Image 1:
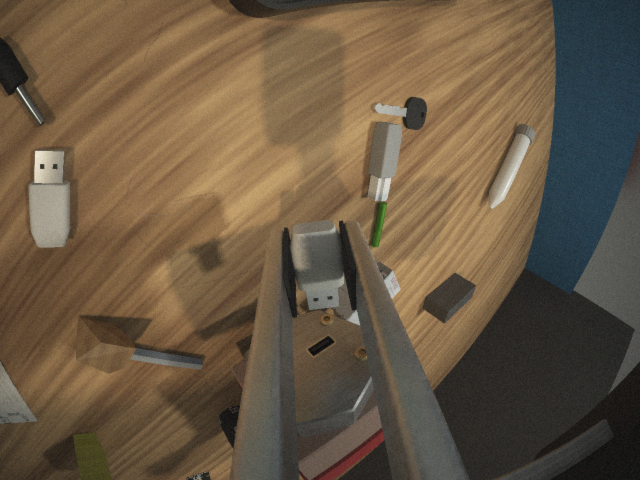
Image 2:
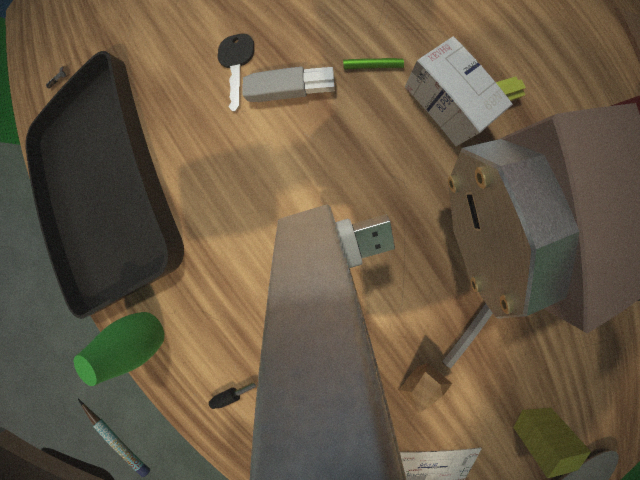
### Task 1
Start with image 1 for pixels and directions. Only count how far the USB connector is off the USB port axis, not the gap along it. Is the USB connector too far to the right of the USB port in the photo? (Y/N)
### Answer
Y
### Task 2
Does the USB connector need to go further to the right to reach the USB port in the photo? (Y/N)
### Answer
N
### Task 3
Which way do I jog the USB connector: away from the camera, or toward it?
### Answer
away
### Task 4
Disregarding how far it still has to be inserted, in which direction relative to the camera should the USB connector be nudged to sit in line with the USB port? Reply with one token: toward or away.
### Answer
away
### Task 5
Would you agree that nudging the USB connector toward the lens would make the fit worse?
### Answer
Yes
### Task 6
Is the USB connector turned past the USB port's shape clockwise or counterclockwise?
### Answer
clockwise
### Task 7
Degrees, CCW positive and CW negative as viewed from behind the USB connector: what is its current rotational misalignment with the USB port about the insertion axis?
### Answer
-32°
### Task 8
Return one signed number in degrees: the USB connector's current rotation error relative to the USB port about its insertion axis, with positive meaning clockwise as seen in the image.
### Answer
32
